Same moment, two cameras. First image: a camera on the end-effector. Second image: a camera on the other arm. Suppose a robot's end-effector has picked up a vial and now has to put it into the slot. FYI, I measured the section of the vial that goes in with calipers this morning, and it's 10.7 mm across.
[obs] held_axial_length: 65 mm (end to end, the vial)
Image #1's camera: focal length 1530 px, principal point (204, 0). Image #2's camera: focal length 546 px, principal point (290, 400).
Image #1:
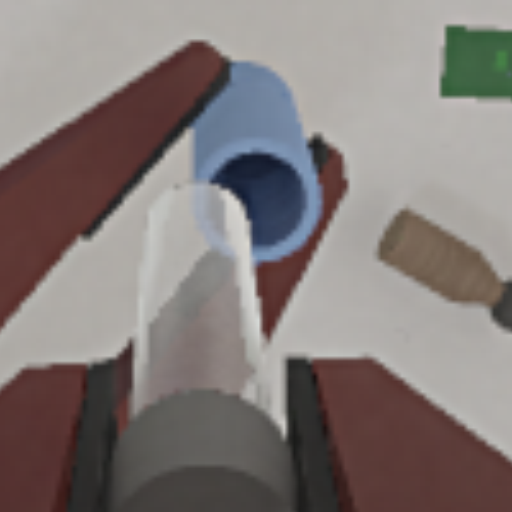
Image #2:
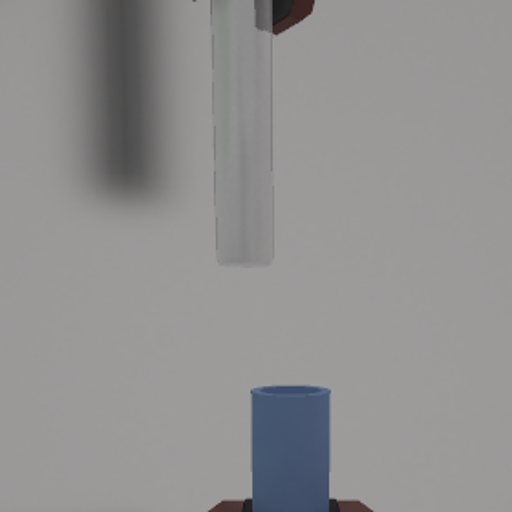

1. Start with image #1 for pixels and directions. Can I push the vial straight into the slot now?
Not yet. Move the vial 7 mm right and 5 mm away from the camera. Then slide it straight in.
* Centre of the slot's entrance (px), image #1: (256, 200)
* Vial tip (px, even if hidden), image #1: (196, 228)
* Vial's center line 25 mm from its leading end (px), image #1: (198, 319)
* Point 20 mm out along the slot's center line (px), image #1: (265, 257)
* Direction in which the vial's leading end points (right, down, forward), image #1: [-0.01, -0.17, 0.98]
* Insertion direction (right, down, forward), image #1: [-0.01, -0.17, 0.98]
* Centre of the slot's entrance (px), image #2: (290, 390)
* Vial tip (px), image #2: (244, 265)
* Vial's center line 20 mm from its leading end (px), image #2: (243, 151)
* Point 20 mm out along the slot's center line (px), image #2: (290, 285)
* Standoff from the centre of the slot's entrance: 24 mm
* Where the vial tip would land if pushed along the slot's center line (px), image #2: (246, 391)
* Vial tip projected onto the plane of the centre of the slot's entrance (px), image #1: (195, 164)
